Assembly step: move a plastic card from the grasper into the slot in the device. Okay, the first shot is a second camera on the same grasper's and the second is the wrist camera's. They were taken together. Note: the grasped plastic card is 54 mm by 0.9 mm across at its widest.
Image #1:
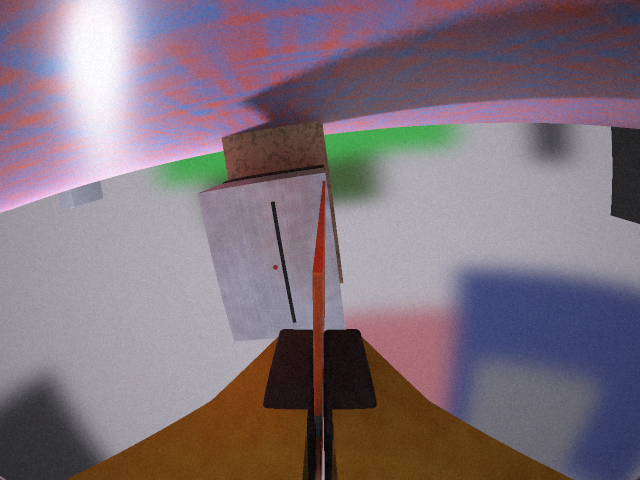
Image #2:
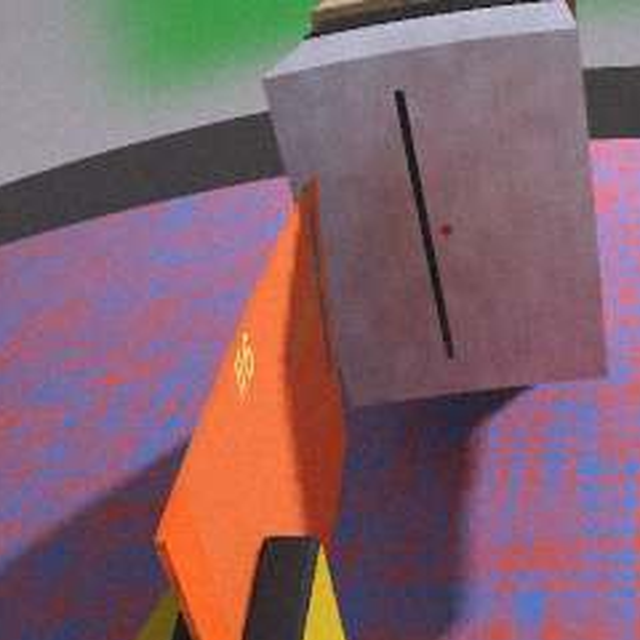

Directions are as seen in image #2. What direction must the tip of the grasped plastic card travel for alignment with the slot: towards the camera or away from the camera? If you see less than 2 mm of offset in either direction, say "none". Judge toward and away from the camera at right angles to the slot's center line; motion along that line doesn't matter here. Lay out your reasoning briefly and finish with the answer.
Image #2: tip at (329, 318), slot at (426, 233)
Image #1: tip at (323, 254), slot at (283, 266)
Let g be the gap along the axis, d the offset away from image #2's camera, and s the offset to the right in image #2
s ≈ -12.5 mm
In image #2 it looks 17.5 mm out along the axis: 0.4 g + 0.91 d + 0.09 s = 17.5
In image #1 it looks -7.8 mm out along the axis: 0.36 g - 0.93 d - 0.03 s = -7.8
Solving: g = 14.1 mm, d = 14.3 mm
Answer: Towards
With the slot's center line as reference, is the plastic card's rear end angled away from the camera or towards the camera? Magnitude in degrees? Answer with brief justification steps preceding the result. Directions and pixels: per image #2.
Tip at (329, 318)
50 mm back along its center line: (281, 503)
If it were straight, that would be at (270, 504)
The difference has a component of 3.3 px towards the camera
At about 5.68 px/mm, that's 3.3 / 5.68 = 0.6 mm
Its rear end leans asin(0.6 / 50) = 1° that way, so its tip points away from the camera
Answer: Towards, 1 degree
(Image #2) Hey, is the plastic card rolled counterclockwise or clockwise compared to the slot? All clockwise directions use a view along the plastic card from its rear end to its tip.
Clockwise
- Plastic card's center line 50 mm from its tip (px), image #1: (322, 325)
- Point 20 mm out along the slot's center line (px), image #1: (278, 285)
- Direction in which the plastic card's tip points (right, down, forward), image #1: [0.02, -0.27, 0.96]
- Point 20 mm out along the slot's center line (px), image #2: (416, 280)
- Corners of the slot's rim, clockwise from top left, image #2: (394, 95), (404, 94), (454, 354), (446, 355)
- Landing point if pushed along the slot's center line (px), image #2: (341, 282)
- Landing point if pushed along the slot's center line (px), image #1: (323, 243)
